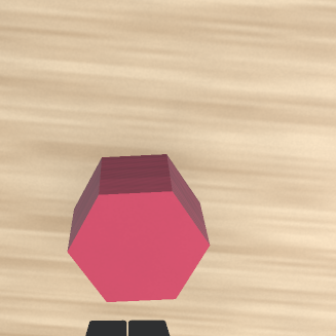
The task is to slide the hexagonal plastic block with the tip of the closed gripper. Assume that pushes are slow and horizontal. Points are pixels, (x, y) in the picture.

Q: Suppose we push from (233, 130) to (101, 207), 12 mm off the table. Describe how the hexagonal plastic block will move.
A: It slides, and turns counterclockwise by about 55° (seen from above).
